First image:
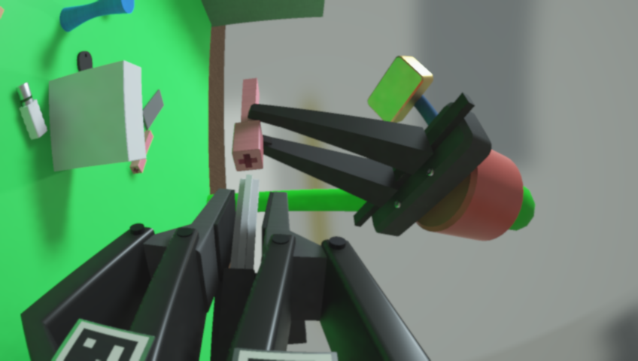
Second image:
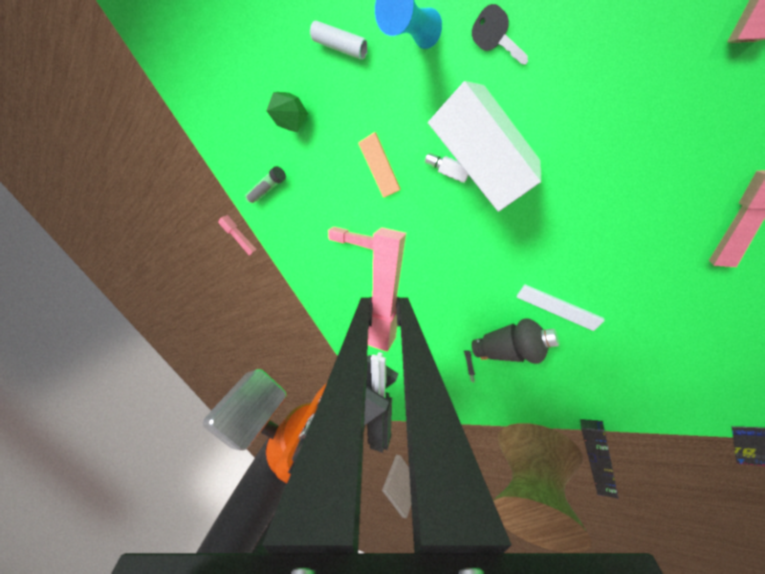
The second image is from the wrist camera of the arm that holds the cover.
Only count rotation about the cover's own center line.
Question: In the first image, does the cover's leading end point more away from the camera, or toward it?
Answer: toward
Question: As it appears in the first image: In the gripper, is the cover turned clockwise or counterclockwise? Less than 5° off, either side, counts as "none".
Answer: counterclockwise
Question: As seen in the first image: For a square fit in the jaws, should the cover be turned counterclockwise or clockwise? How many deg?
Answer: 24° clockwise
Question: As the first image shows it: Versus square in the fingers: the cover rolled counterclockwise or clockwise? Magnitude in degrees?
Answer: 24° counterclockwise
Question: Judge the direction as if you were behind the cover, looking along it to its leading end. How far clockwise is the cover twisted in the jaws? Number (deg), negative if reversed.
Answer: 24
